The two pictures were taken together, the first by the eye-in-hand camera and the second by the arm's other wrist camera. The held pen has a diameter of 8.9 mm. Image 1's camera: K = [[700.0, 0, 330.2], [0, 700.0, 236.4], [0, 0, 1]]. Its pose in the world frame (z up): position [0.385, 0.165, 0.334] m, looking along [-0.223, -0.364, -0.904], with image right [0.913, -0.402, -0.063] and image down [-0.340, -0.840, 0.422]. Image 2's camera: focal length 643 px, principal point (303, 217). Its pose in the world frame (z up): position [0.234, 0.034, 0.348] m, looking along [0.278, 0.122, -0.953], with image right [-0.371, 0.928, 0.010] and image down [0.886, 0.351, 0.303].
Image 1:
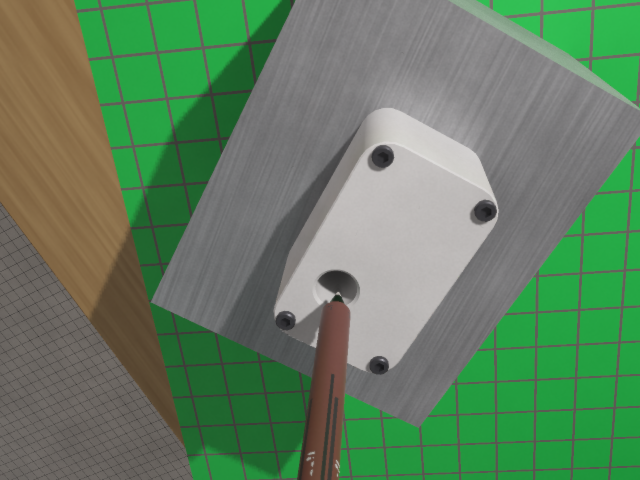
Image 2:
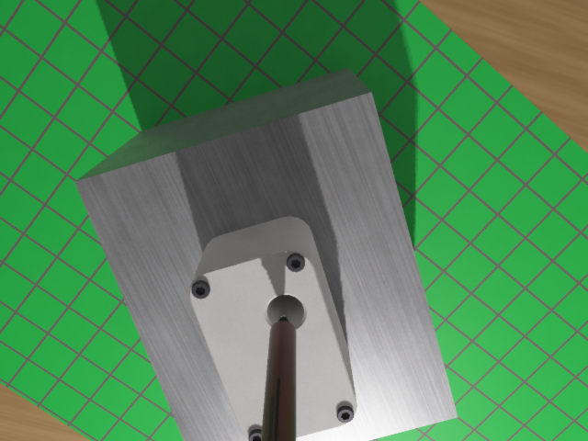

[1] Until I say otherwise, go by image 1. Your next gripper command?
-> It's lined up and straight, so slide it straight in.
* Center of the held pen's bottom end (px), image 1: (338, 293)
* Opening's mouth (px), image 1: (336, 290)
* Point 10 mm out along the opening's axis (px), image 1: (334, 306)
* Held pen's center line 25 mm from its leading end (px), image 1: (333, 336)
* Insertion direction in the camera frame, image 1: [0.06, -0.42, 0.90]
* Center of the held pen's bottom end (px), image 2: (283, 315)
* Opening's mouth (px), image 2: (285, 312)
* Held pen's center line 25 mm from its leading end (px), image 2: (282, 350)
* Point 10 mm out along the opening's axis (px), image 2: (285, 325)
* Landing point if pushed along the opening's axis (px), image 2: (283, 313)
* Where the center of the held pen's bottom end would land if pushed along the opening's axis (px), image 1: (338, 290)

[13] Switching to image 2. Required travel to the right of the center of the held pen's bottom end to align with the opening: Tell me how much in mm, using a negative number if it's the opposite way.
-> 0.6

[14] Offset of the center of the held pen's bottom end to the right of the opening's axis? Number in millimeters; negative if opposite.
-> -0.6
